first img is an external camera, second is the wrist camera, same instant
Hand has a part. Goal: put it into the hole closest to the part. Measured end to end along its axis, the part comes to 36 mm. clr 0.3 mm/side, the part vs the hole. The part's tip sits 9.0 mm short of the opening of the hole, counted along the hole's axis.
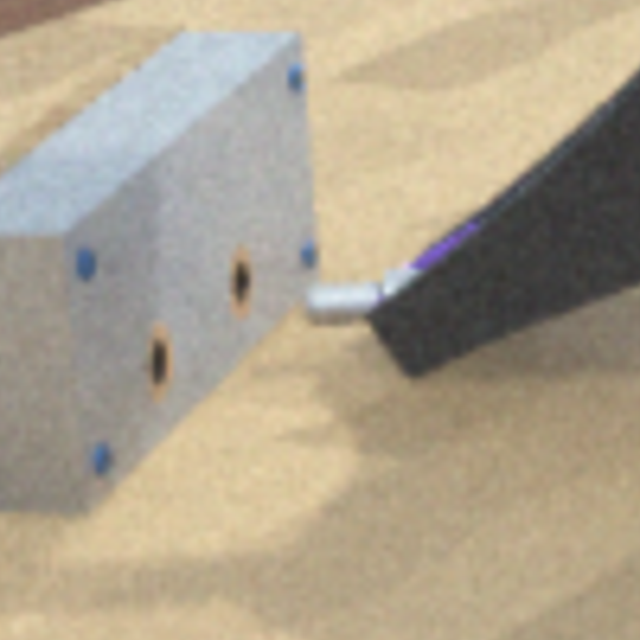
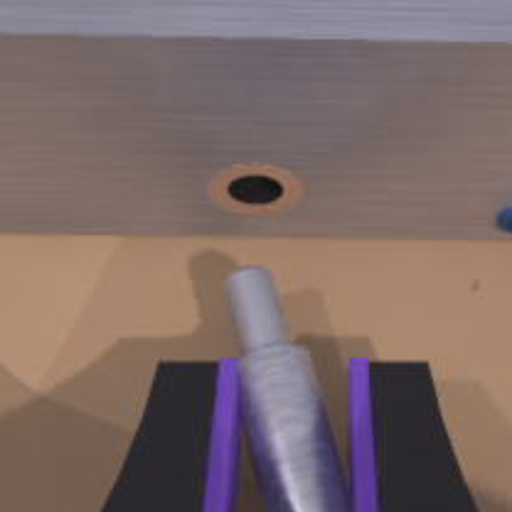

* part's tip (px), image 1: (304,307)
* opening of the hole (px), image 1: (241,282)
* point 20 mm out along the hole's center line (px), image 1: (383,285)
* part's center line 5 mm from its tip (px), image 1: (341,305)
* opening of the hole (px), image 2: (255,189)
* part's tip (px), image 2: (246,274)
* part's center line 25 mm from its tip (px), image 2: (303,490)
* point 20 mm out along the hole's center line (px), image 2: (251,355)
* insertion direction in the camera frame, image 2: [0.00, -0.84, 0.54]
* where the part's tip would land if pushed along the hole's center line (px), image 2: (248,204)
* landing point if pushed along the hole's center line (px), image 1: (240,305)
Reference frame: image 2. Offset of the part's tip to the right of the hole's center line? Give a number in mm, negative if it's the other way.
-1
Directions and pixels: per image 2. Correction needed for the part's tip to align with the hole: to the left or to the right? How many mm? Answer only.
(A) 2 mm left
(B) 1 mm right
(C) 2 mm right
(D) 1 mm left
B
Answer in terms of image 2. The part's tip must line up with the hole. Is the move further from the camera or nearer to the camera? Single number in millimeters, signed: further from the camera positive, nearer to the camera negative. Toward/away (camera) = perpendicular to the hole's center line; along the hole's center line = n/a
-3
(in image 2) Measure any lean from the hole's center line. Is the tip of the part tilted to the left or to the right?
The tip is tilted to the left.
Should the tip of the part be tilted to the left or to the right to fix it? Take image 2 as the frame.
The tip should be tilted to the right.
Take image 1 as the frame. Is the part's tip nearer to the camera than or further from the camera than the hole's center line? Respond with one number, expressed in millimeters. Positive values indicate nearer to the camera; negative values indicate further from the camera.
0
